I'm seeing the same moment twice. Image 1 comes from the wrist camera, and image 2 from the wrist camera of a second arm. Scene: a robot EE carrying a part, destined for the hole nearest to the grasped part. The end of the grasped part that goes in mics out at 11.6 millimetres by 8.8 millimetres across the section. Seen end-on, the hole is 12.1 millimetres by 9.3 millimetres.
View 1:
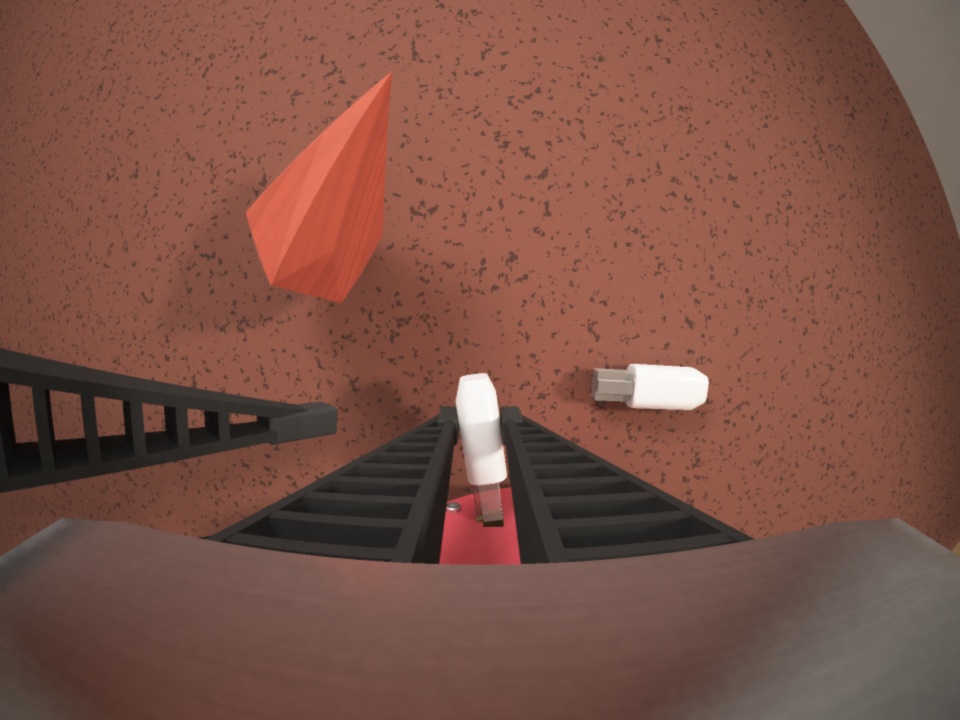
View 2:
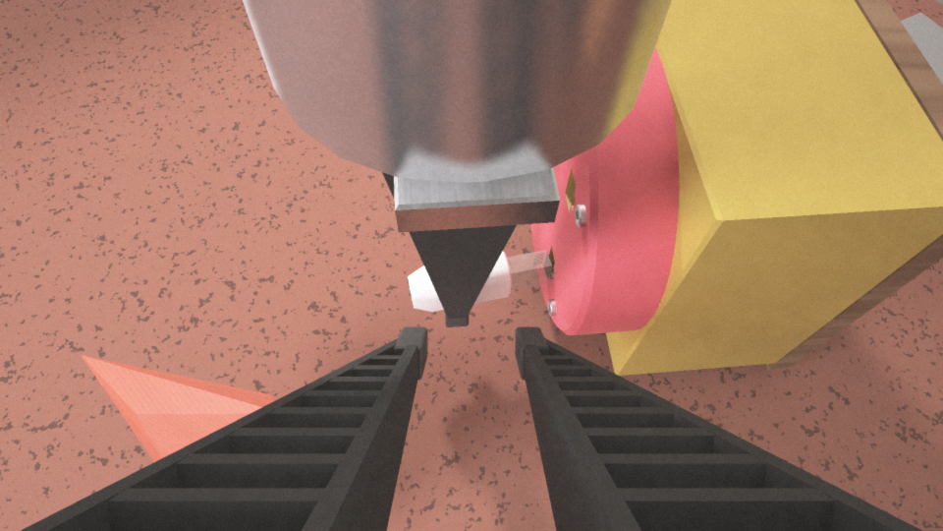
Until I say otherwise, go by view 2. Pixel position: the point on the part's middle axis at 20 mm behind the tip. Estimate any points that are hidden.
(492, 276)

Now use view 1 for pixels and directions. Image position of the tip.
(493, 513)

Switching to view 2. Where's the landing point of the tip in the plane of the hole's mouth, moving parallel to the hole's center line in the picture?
(550, 265)

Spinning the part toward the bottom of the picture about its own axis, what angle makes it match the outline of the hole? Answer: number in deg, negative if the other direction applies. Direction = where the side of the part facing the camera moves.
0

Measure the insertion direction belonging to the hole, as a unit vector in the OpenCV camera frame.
[1.00, -0.07, 0.06]

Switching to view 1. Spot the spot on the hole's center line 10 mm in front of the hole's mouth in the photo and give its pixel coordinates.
(493, 492)

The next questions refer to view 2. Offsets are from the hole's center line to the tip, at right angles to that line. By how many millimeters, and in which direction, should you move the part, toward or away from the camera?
2 mm toward the camera

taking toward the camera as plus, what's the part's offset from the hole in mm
-2 mm

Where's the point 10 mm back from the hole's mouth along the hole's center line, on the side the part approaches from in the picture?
(522, 264)

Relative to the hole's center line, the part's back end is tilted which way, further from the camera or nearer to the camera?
Nearer

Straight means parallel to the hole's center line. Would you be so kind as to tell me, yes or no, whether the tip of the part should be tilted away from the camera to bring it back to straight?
No

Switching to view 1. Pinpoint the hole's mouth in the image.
(493, 518)

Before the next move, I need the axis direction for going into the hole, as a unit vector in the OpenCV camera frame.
[0.00, 0.99, 0.15]

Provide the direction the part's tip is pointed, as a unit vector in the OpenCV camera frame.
[0.14, 0.98, 0.14]

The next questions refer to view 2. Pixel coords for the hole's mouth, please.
(550, 262)

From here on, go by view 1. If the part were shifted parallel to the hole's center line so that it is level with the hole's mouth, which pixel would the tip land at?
(493, 515)

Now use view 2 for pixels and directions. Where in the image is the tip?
(547, 265)

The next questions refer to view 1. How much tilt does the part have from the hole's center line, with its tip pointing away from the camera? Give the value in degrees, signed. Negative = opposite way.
0
